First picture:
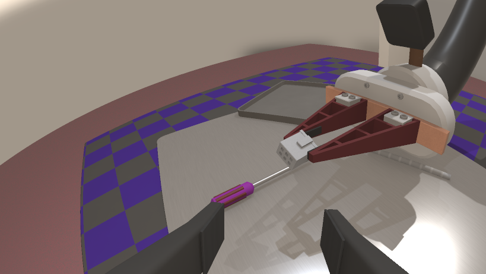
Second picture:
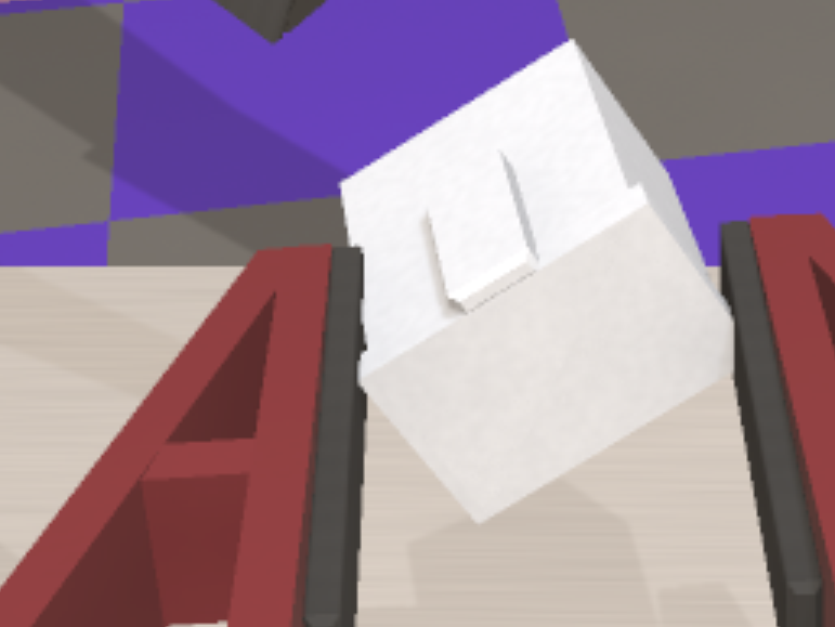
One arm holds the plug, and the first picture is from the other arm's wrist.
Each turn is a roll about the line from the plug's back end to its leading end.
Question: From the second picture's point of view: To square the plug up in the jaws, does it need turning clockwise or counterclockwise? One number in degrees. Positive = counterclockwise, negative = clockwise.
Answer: -28
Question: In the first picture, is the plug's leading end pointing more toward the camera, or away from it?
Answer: toward
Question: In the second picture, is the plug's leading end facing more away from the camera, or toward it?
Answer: away
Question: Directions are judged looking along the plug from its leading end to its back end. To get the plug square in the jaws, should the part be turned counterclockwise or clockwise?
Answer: counterclockwise
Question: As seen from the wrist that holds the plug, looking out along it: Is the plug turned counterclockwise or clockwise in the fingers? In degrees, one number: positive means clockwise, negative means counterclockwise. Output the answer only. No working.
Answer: -28
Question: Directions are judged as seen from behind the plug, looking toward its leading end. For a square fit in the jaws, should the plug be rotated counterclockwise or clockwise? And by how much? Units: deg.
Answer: clockwise, 28 deg
